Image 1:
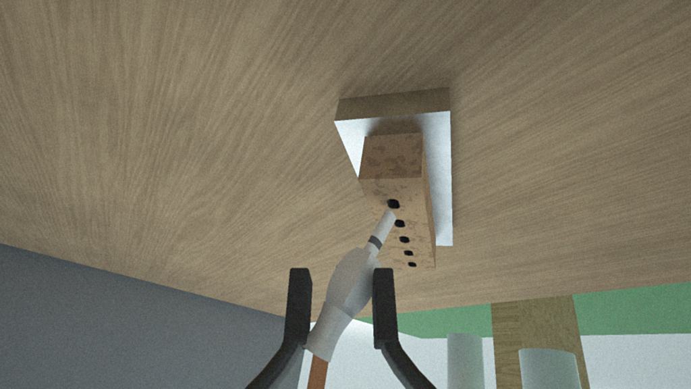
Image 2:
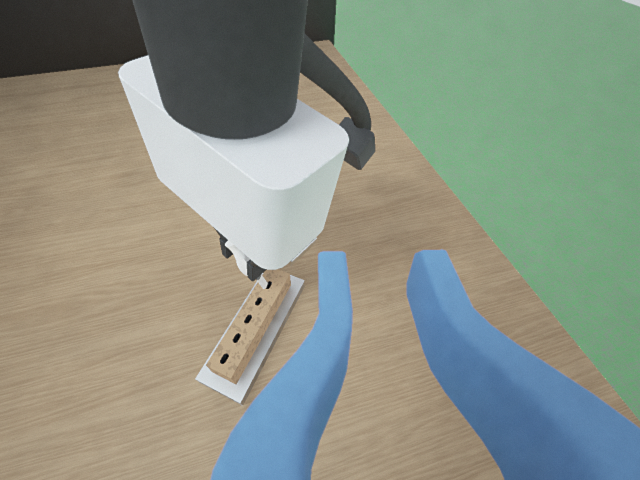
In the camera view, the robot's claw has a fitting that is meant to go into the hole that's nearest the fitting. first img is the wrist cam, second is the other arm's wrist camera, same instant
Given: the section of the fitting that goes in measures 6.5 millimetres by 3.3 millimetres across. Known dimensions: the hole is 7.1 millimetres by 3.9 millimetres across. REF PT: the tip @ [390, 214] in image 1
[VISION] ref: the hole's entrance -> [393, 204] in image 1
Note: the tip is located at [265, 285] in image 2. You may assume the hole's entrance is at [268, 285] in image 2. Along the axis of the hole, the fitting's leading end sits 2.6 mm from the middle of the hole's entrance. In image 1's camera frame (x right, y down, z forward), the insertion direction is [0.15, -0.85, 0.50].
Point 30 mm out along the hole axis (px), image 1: [386, 285]
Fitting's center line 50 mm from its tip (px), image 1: [320, 342]
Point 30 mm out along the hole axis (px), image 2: [263, 265]
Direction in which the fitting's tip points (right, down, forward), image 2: [0.34, 0.70, 0.63]
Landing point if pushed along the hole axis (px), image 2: [265, 287]
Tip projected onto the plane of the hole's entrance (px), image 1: [391, 207]

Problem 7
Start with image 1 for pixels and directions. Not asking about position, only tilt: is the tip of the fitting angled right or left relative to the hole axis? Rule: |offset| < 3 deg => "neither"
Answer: Right

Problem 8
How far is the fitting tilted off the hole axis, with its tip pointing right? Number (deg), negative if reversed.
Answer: +21

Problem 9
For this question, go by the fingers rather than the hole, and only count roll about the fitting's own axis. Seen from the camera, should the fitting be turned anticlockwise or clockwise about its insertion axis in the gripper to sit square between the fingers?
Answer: Clockwise

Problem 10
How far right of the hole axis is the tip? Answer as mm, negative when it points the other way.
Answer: -0.6

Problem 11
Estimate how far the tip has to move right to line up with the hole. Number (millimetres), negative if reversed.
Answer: +0.6

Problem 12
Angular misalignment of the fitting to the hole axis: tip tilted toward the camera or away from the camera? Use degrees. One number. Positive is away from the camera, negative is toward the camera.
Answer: -4

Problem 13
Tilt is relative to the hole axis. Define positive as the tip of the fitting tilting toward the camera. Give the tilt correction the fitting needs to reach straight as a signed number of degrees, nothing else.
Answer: -4

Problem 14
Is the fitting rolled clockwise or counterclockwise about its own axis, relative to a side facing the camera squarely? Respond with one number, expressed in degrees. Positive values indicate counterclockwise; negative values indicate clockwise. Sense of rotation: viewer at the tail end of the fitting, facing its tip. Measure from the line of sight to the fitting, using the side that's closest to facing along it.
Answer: +34

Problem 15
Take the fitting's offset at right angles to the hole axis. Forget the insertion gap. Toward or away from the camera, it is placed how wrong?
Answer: Too far away from the camera

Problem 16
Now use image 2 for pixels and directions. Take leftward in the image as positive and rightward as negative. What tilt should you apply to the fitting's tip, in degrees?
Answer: 16°

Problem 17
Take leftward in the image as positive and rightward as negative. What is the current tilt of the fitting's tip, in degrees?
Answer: -16°
